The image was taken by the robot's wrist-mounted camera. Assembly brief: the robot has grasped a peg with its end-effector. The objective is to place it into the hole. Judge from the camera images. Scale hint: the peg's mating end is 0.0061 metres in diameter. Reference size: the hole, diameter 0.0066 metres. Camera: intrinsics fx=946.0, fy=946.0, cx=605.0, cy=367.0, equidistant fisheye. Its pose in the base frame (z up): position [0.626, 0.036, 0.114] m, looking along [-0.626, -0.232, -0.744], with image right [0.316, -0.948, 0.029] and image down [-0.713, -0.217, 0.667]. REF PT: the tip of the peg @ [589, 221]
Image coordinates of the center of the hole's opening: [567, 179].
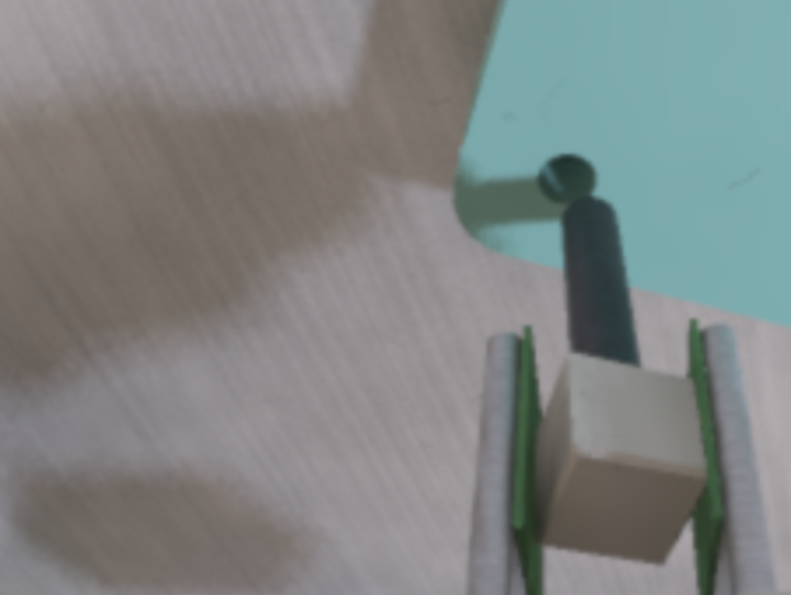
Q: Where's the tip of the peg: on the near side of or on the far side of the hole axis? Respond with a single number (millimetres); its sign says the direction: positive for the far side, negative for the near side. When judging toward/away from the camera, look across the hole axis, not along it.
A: 2
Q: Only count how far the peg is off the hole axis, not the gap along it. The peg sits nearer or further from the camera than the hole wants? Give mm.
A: Further, 2 mm.
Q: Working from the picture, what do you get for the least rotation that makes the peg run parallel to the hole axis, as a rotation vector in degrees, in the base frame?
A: [-1, -4, 0]
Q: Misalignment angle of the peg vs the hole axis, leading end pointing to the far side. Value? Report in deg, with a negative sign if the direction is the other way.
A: 4
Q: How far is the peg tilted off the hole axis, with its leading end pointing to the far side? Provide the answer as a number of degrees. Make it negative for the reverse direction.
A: 4
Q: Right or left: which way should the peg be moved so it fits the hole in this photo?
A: left
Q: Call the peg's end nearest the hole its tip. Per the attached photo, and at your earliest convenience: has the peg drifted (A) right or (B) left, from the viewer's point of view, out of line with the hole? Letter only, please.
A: A
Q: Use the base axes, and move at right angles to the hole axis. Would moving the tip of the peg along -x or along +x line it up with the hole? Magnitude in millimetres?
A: 1 mm +x
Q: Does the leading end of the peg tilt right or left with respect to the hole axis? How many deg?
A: 2 degrees left
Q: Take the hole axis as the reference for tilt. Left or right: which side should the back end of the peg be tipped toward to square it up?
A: Left
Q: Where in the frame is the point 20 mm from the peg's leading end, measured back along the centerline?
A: [601, 331]
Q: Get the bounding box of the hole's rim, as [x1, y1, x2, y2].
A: [537, 154, 597, 205]
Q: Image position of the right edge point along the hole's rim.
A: [597, 179]
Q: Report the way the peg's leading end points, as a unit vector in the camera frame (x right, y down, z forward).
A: [-0.07, -0.61, 0.79]
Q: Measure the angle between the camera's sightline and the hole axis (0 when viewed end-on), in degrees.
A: 31
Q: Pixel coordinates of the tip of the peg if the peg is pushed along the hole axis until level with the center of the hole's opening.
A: [588, 193]
